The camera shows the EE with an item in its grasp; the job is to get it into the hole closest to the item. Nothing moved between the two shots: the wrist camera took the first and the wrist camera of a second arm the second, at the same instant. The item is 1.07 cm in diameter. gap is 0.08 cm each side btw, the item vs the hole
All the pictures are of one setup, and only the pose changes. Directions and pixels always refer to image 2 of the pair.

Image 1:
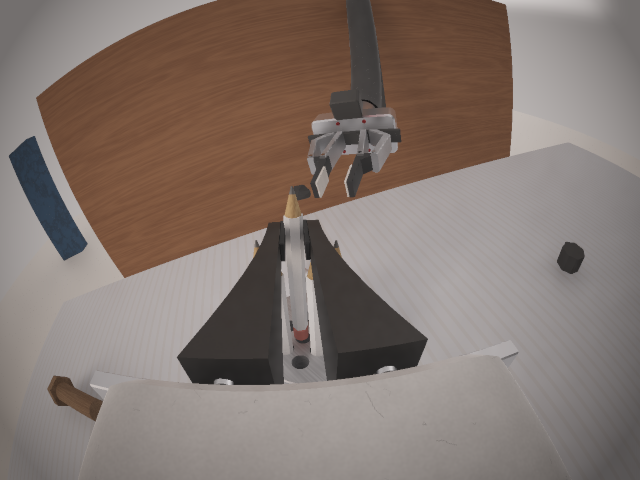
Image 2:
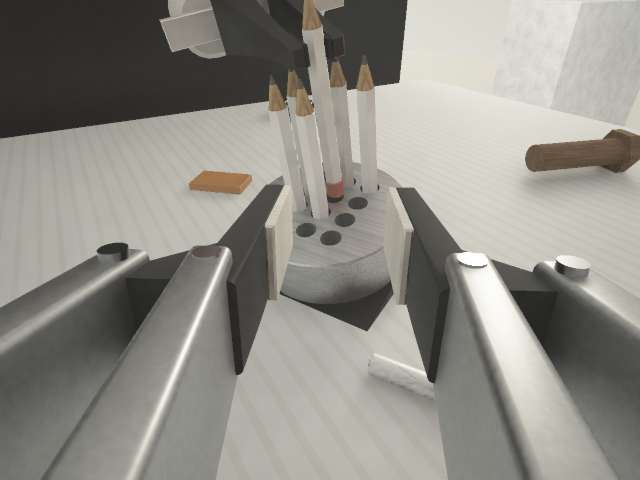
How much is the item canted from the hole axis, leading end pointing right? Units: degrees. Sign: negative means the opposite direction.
+1.2
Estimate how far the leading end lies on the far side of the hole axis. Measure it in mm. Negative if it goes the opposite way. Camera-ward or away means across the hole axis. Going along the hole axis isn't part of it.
0
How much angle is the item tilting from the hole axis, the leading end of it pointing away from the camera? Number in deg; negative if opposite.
-1.1
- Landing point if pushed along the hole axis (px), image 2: (336, 196)

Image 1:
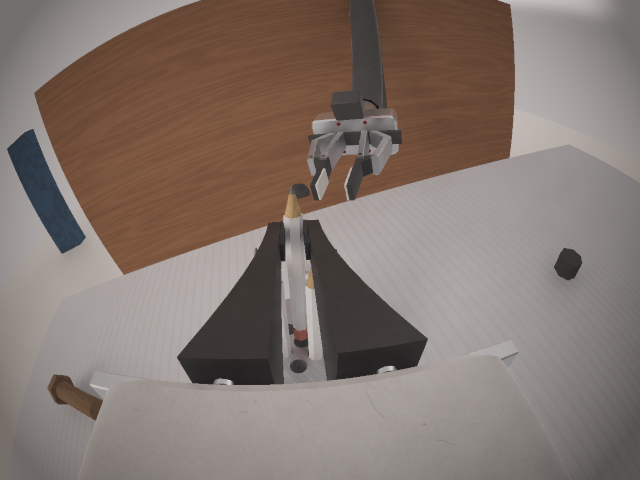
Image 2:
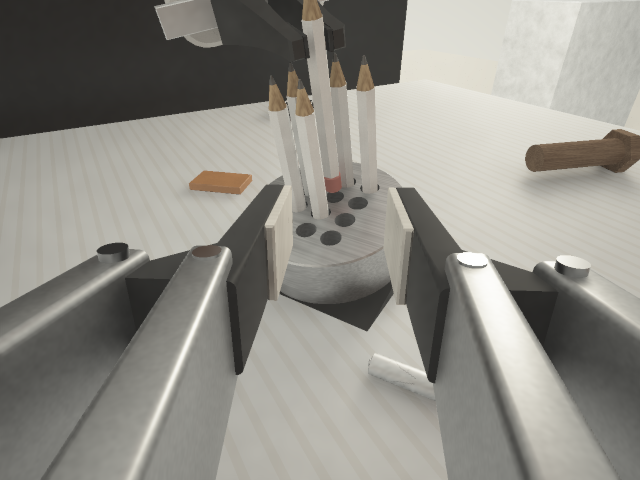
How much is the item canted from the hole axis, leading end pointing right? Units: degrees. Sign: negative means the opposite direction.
0.0
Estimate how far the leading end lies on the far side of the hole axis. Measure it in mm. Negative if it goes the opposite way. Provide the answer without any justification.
0
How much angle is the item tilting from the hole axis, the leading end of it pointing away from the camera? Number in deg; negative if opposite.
0.0
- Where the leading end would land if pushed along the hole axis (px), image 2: (334, 196)
